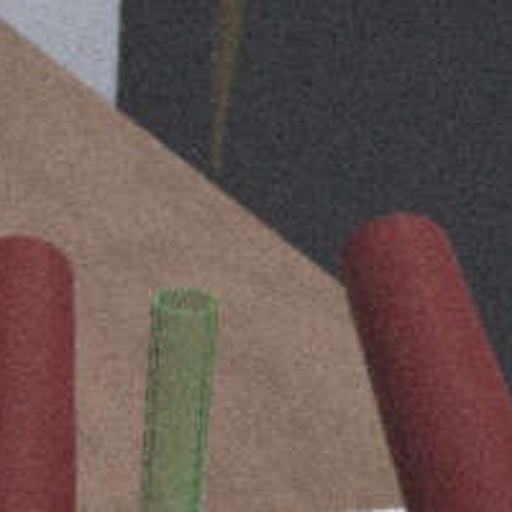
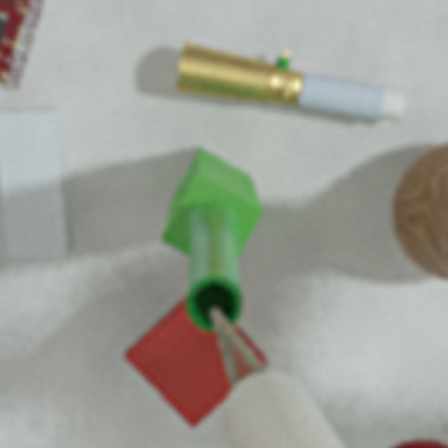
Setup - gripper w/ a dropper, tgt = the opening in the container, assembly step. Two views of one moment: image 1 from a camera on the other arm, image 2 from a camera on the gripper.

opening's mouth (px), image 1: [185, 300]
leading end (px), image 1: [214, 169]
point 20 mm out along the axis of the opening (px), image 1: [192, 188]
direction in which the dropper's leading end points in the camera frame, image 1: [-0.03, 0.87, 0.49]
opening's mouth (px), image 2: [214, 304]
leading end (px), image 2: [215, 312]
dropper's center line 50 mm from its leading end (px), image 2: [262, 404]
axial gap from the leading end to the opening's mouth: 2.31 cm
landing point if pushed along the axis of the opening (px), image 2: [214, 287]
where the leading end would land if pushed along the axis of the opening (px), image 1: [204, 298]

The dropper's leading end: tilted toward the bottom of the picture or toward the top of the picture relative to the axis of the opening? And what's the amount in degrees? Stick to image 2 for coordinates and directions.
up, 1.7°

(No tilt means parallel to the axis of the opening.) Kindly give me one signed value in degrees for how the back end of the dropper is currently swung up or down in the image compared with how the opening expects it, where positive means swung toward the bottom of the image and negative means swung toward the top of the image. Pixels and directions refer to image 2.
+1.7°

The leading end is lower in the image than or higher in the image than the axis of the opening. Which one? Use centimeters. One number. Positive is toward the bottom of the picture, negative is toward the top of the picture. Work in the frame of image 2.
-0.34

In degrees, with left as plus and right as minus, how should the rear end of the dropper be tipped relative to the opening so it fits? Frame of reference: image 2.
+6.9°

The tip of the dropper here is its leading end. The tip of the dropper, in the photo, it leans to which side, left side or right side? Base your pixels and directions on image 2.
left

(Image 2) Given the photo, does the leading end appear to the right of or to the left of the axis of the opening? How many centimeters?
0.00 cm

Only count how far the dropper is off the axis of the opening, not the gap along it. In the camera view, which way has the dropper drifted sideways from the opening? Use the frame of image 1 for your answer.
To the right

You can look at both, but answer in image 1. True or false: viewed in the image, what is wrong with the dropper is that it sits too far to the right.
True

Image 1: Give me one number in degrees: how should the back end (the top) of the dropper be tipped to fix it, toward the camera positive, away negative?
-7.1°
